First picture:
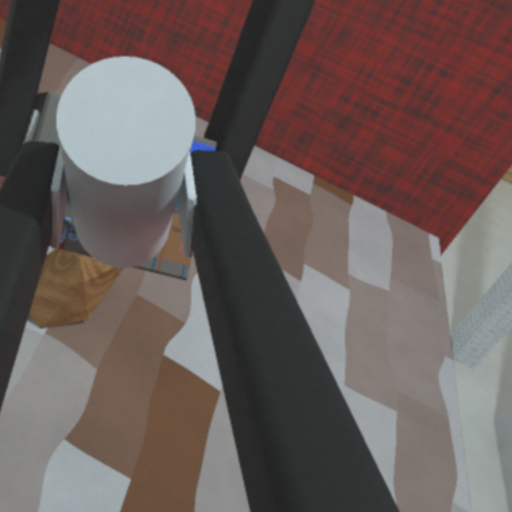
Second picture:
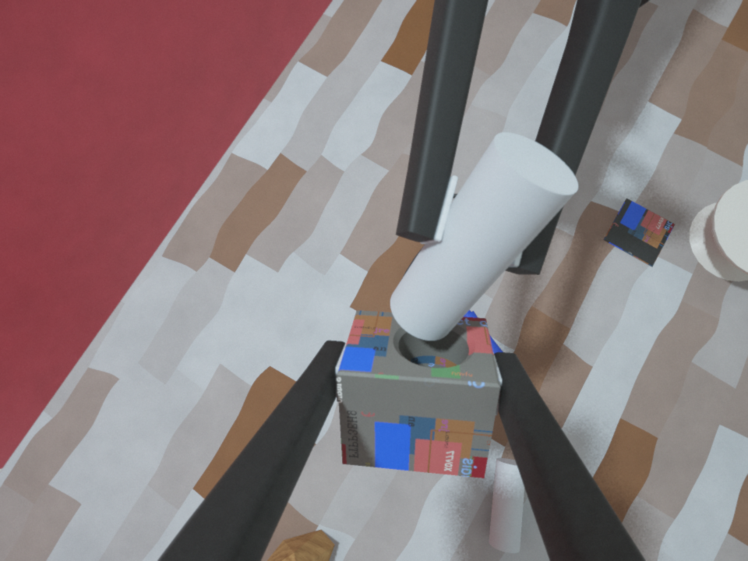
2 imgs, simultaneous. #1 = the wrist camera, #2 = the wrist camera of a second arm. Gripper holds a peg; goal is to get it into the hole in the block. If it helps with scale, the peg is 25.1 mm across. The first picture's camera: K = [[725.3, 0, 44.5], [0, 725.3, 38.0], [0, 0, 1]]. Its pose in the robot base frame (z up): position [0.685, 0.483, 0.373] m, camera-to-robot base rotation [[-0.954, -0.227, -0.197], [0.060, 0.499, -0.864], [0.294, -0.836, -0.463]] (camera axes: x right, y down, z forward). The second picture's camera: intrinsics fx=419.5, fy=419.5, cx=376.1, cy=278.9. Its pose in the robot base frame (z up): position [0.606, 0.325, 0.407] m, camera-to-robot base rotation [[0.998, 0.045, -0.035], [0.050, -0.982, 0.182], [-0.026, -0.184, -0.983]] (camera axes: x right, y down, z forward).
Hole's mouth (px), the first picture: (100, 186)
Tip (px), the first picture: (121, 218)
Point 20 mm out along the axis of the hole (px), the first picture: (126, 191)
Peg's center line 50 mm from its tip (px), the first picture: (124, 152)
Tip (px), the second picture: (421, 311)
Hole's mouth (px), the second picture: (433, 341)
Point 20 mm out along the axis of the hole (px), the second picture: (437, 293)
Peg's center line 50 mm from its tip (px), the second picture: (497, 212)
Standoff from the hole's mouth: 8.3 mm
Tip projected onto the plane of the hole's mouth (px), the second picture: (420, 329)
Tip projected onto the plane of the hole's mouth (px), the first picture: (110, 215)

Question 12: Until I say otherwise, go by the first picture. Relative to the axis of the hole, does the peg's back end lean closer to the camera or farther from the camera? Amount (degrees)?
Closer, 25°

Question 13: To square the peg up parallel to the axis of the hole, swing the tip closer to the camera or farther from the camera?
Closer

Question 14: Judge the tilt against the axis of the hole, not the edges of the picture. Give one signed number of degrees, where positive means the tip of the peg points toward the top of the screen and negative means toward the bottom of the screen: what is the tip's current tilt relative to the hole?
-16

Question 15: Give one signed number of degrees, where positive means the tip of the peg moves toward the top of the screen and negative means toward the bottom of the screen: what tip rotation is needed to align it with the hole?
16

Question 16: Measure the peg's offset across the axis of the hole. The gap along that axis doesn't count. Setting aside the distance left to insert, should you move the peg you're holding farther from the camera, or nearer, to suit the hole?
Nearer

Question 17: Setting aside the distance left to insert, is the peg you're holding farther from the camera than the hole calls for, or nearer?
Farther

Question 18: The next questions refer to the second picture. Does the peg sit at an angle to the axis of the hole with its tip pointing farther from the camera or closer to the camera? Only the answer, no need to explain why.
Farther
